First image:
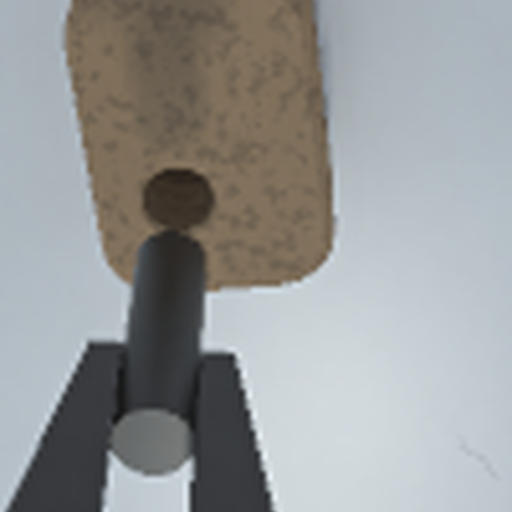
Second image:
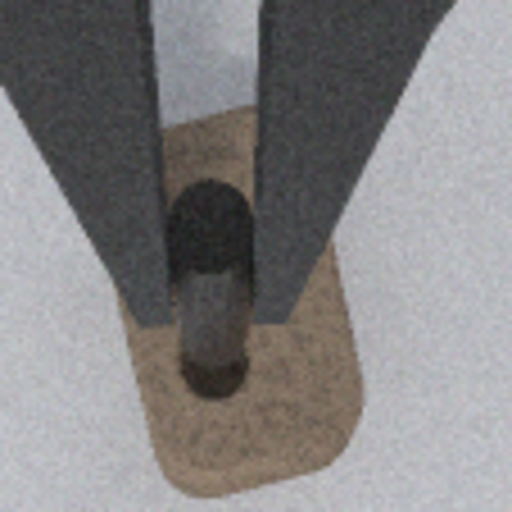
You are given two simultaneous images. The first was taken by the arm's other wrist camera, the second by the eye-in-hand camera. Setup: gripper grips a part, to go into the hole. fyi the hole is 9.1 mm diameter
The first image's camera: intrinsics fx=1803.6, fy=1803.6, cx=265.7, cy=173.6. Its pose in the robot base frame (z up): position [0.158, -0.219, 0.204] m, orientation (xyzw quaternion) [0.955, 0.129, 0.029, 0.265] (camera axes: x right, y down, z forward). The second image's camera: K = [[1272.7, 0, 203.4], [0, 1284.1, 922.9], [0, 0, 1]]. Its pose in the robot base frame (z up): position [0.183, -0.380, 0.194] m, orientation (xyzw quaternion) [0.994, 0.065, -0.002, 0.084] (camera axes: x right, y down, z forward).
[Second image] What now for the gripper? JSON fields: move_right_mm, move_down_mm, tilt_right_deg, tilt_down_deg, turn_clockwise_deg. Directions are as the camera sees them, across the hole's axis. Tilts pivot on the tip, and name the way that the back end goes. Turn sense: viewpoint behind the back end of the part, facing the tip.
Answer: {"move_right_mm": 0.0, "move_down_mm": 0.2, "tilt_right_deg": 0, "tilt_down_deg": 0, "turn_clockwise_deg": 0}
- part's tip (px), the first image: [171, 261]
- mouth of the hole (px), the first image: [178, 201]
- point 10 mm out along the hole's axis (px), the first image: [173, 246]
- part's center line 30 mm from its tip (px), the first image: [154, 422]
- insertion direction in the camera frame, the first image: [0.01, -0.51, 0.86]
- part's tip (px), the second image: [213, 330]
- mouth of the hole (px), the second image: [214, 362]
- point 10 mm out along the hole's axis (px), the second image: [214, 341]
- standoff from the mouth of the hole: 13.6 mm
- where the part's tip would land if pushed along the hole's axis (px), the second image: [214, 360]
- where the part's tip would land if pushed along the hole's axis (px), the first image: [178, 200]
